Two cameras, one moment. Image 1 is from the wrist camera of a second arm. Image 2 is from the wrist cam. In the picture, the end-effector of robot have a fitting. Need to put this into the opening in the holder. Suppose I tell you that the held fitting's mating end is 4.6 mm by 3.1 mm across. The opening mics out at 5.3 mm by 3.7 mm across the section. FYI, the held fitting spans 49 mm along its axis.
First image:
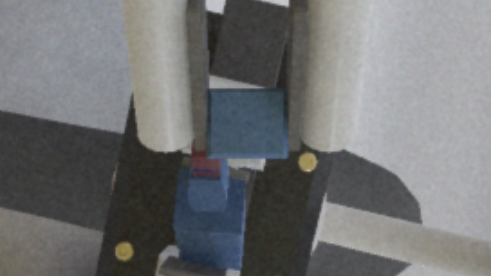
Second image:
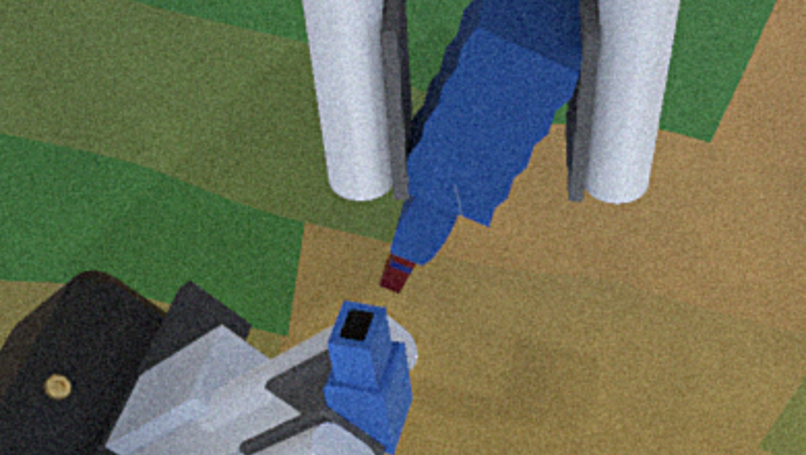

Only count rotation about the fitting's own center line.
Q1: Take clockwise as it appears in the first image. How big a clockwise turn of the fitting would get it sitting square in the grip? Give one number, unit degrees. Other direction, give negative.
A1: 10
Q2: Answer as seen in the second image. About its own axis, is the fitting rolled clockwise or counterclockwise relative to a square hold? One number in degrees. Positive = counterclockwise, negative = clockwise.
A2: -10
